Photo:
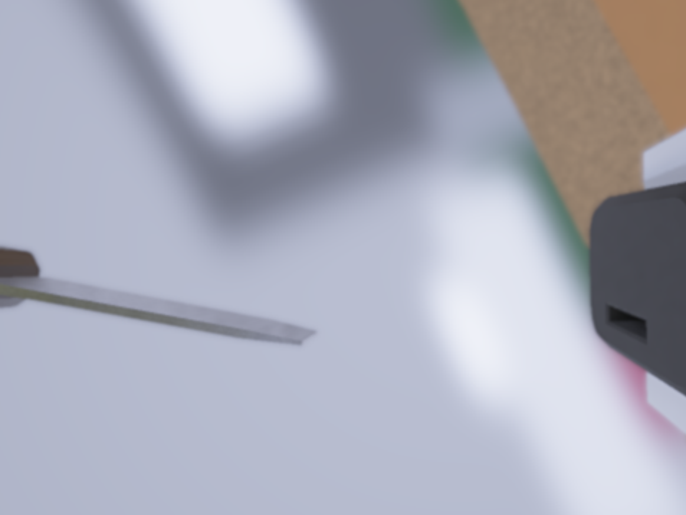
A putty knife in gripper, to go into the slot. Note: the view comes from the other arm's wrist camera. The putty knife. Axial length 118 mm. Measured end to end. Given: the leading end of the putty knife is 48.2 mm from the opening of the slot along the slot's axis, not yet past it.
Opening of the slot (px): (624, 321)
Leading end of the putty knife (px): (311, 337)
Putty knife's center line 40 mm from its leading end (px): (36, 286)
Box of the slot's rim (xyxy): [606, 304, 645, 341]
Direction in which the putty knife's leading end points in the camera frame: [0.98, 0.20, 0.06]
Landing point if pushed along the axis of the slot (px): (630, 330)
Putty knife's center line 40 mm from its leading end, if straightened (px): (32, 344)
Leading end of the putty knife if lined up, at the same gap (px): (314, 327)
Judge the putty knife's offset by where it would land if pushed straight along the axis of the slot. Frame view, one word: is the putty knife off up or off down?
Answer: down
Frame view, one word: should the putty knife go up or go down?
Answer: up
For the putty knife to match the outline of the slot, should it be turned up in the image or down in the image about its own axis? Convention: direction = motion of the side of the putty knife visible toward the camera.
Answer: Down
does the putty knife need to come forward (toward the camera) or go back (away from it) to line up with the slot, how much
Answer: back, 3.0 mm
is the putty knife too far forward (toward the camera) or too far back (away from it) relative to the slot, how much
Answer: too far forward, 3.0 mm
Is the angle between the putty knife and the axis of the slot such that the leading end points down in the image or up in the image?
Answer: Down
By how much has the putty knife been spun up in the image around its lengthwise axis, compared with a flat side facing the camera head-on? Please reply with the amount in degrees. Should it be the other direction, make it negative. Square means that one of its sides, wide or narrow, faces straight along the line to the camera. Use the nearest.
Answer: -7
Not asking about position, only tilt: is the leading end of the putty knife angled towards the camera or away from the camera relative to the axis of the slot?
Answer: Away
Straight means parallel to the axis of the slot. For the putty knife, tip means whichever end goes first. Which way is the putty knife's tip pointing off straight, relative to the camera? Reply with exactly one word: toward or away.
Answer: away
